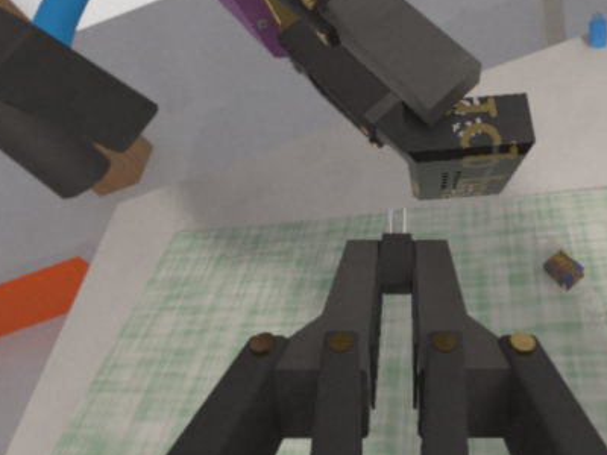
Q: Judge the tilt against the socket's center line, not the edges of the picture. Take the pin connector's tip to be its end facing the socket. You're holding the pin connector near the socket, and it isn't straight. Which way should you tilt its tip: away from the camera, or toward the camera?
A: toward
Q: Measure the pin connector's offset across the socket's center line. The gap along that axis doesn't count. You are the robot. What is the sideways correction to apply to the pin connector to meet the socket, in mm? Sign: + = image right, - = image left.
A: +16.4 mm
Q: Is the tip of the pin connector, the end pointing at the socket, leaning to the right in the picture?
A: Yes
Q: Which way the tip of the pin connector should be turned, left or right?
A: It should be turned to the left.
